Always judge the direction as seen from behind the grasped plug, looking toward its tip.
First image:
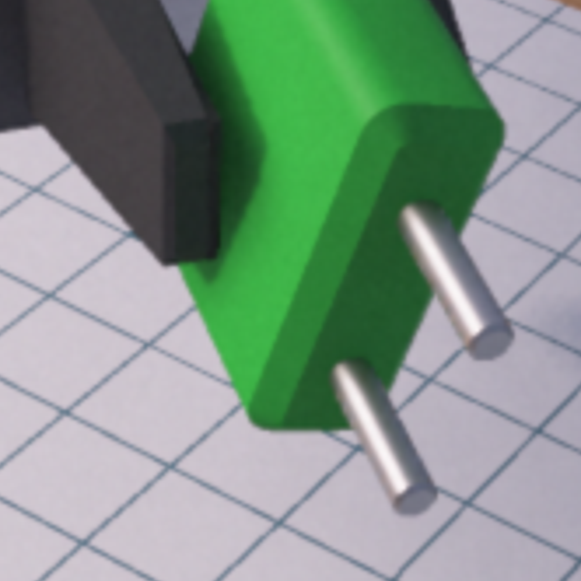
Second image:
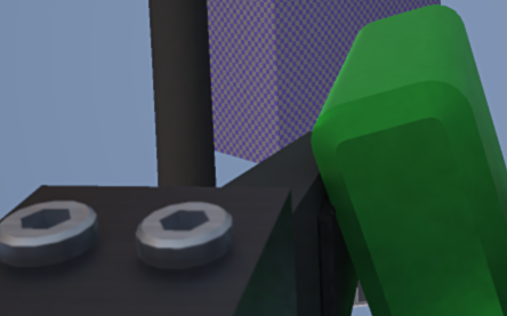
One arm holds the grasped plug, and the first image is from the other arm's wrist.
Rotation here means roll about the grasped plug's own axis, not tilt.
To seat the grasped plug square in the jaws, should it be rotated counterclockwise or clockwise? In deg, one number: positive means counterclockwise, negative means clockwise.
-17
